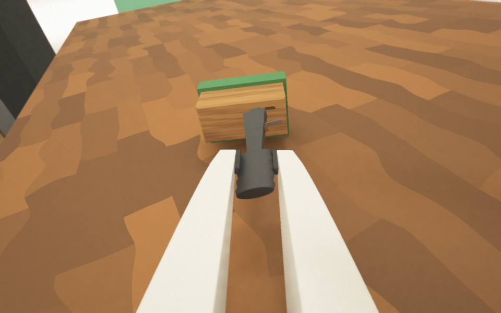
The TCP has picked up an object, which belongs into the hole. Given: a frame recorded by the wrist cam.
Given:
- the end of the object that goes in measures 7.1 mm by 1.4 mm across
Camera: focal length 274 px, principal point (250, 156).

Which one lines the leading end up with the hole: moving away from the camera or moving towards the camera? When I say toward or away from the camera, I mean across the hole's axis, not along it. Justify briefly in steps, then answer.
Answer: Leading end at (255, 108), hole at (269, 108)
Gap along the axis ≈ 5.9 mm
Pushed straight in, it lands at (255, 104)
Its miss has a component of 4.5 px towards the camera
Scale that way ≈ 1.37 px/mm
Offset = 4.5 / 1.37 = 3.3 mm
So: Away
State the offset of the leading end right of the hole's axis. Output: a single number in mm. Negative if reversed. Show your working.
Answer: Leading end at (255, 108), hole at (269, 108)
Gap along the axis ≈ 5.9 mm
Pushed straight in, it lands at (255, 104)
Its miss has a component of 14.2 px left
Scale that way ≈ 1.5 px/mm
Offset = 14.2 / 1.5 = 9.5 mm
So: -9.5
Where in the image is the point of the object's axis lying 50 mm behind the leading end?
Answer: (255, 154)
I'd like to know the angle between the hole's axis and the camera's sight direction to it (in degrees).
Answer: 27 degrees
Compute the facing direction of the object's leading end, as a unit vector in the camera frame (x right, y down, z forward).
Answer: [0.02, -0.60, 0.80]
